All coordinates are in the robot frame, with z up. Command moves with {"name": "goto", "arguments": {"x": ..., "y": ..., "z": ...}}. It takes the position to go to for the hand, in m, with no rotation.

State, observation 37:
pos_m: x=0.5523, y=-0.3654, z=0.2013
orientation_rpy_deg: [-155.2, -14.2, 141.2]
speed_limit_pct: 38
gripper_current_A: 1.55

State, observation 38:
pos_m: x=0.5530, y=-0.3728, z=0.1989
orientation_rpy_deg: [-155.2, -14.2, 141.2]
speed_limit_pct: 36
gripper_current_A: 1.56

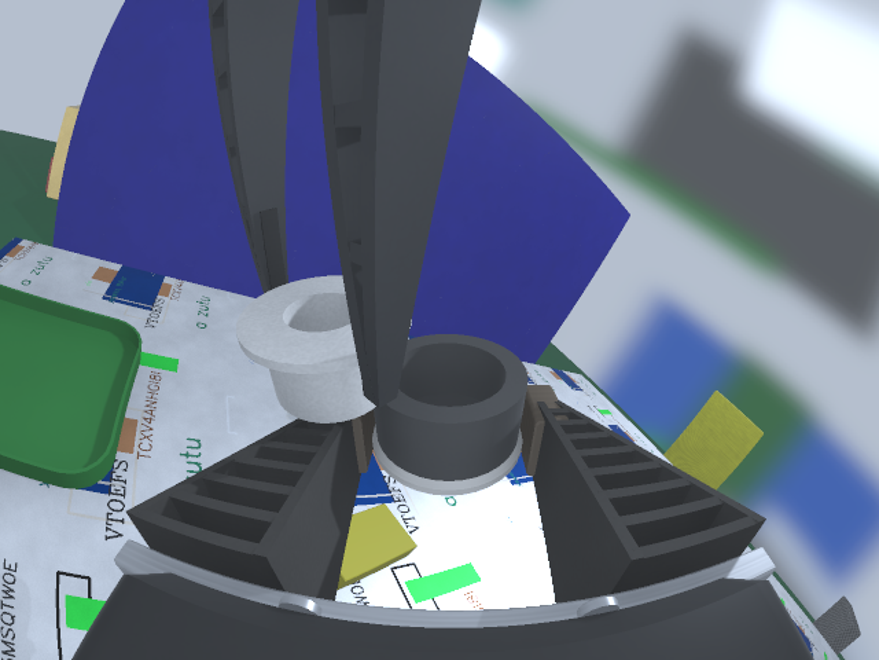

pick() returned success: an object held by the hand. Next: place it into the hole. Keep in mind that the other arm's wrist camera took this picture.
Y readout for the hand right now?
-0.3728

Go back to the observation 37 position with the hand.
{"name": "goto", "arguments": {"x": 0.5523, "y": -0.3654, "z": 0.2013}}

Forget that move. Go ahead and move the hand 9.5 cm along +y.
{"name": "goto", "arguments": {"x": 0.5530, "y": -0.2778, "z": 0.1989}}
